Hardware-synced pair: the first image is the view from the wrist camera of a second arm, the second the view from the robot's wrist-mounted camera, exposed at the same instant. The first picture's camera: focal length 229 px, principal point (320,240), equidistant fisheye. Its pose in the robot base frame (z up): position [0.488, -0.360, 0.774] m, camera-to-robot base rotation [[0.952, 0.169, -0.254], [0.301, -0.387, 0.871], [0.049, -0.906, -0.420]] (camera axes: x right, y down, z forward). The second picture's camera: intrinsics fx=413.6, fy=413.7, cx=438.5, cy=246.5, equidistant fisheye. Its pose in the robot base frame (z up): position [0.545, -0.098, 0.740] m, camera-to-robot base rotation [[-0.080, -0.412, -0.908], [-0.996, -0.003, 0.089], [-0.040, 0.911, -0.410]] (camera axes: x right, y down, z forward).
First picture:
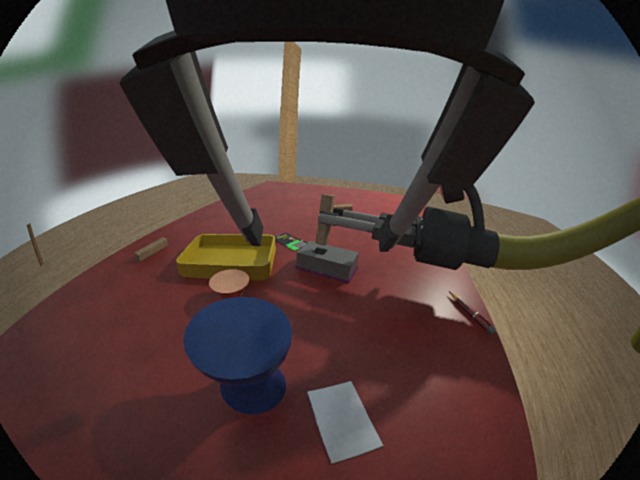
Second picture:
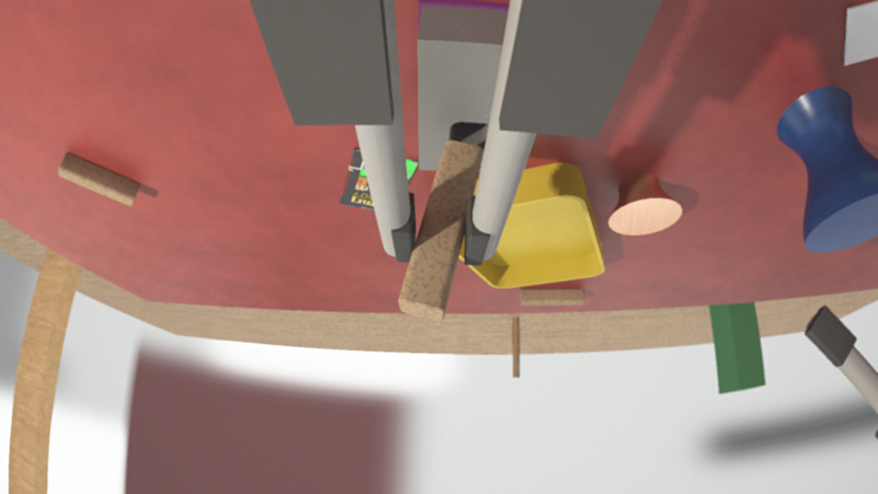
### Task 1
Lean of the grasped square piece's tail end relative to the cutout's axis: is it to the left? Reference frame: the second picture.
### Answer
Yes
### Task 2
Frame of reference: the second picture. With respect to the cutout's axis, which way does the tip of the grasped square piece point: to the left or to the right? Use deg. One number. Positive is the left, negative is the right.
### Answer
-11
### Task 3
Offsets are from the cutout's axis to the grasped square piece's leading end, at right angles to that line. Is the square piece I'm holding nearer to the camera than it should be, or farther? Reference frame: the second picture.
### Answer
It's nearer than it should be.
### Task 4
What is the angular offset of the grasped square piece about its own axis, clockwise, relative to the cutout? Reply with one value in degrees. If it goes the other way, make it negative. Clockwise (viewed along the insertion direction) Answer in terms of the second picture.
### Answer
-1
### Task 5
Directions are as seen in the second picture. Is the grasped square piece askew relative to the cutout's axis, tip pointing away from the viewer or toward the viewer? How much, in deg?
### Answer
Away, 1°
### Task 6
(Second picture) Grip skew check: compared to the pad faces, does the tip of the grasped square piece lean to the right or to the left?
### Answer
Right
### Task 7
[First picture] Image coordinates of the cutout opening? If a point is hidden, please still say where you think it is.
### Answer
(319,250)
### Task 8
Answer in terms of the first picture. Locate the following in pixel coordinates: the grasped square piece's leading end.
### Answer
(321,243)
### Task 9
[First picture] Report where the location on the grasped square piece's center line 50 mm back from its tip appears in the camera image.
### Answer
(326,206)
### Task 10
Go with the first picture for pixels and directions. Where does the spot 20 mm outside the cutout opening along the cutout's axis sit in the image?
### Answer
(320,237)
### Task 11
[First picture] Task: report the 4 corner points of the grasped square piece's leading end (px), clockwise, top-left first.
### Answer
(314,243), (318,241), (328,243), (324,245)
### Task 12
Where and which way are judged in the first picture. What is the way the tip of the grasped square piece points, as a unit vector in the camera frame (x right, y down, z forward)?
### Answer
[-0.13, 0.96, 0.25]
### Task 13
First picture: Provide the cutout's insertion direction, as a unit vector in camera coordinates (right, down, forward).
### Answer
[-0.05, 0.91, 0.42]
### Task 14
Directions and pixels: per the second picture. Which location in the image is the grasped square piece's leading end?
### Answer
(463,154)
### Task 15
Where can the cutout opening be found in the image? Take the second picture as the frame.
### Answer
(472,137)
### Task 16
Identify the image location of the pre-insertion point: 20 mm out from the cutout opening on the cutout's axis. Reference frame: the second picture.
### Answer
(472,177)
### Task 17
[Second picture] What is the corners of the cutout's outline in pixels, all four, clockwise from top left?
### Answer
(452,122), (495,125), (490,151), (449,149)
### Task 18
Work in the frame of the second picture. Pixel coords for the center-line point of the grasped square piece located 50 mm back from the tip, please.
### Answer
(432,268)
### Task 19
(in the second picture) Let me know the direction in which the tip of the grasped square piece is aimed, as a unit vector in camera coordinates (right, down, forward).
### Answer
[0.24, -0.88, 0.41]
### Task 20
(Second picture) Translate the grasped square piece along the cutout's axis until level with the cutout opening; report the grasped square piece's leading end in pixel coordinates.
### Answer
(463,135)
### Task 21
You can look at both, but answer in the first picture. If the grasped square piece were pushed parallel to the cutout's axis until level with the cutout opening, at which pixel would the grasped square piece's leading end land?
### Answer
(321,250)
